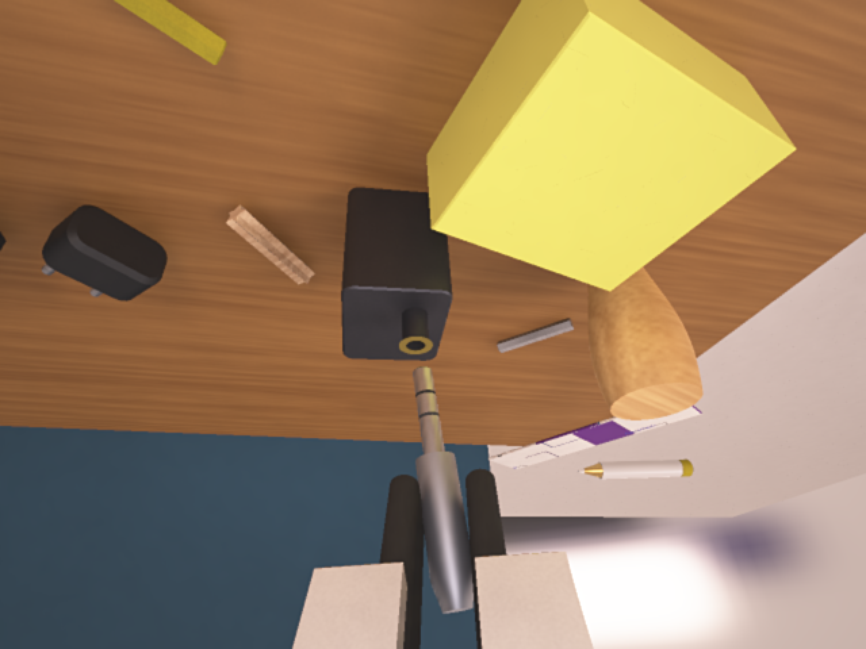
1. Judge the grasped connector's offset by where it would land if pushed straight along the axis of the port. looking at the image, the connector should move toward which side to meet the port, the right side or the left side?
the left side
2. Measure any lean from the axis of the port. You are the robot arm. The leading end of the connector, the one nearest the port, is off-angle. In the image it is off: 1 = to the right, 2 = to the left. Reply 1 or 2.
2
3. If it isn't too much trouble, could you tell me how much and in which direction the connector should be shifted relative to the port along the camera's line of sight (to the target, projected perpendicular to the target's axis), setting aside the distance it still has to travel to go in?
7 mm away from the camera
